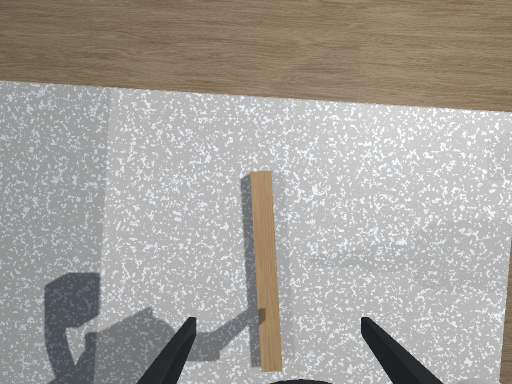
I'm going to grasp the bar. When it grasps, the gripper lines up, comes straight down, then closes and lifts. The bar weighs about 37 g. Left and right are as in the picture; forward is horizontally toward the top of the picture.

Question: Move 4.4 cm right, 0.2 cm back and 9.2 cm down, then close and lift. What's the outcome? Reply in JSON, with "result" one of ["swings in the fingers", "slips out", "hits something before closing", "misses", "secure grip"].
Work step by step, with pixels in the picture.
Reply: Open fingertips: (267, 269) and (362, 269)
Their height above the table: 0.6 cm
Way in: a finger hits the bar at (264, 277).
Answer: {"result": "hits something before closing"}
